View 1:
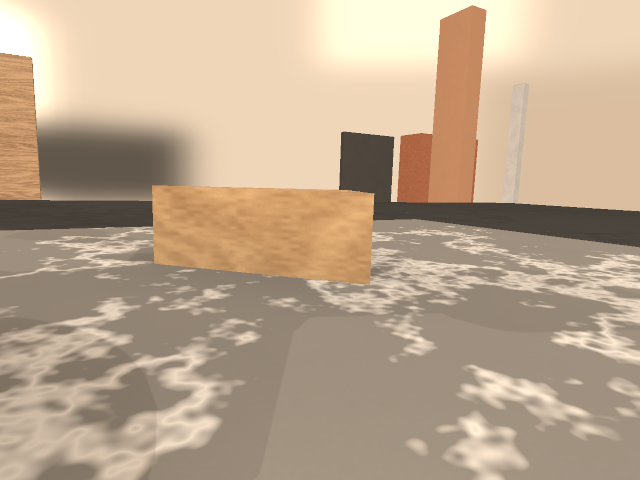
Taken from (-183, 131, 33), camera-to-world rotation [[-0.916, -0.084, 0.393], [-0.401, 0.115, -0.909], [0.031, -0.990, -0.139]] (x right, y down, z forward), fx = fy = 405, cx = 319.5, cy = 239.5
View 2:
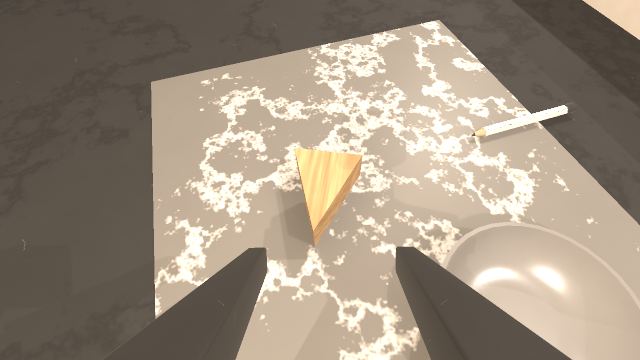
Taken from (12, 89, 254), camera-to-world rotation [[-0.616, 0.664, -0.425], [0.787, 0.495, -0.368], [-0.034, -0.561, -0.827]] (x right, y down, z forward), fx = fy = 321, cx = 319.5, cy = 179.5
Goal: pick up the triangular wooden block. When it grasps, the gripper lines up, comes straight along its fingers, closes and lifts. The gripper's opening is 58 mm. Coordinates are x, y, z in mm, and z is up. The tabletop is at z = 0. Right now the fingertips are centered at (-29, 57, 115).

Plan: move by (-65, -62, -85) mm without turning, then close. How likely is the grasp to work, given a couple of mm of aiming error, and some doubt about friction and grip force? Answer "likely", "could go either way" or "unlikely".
could go either way

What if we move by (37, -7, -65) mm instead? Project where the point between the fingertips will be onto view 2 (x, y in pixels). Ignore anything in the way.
(282, 340)

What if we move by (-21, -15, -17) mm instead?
(332, 224)

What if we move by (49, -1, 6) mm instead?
(249, 353)

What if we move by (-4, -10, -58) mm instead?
(322, 278)
